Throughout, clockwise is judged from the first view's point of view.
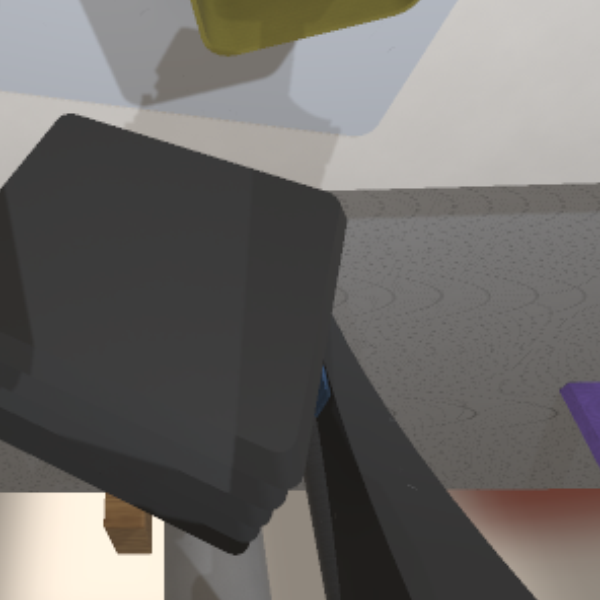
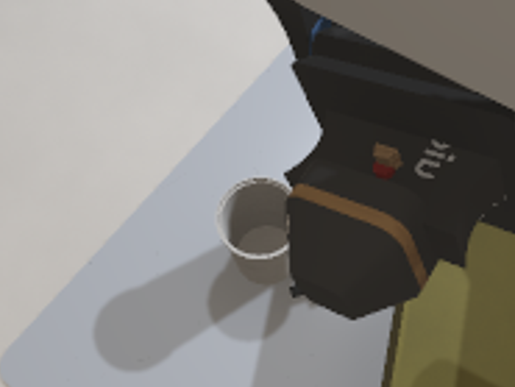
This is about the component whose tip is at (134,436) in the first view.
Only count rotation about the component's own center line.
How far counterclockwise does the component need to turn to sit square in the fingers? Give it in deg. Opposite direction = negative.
22.3
